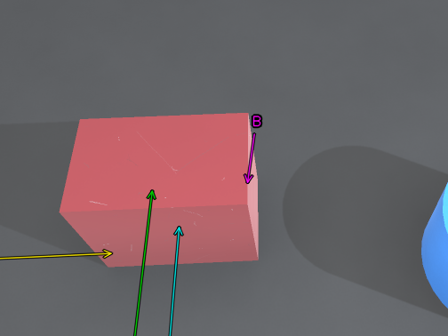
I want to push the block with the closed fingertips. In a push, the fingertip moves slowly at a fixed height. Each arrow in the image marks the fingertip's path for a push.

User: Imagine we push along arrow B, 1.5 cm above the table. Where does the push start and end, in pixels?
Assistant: From (254, 133) to (247, 182)

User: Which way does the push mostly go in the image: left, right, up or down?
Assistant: down

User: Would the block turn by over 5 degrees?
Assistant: Yes.
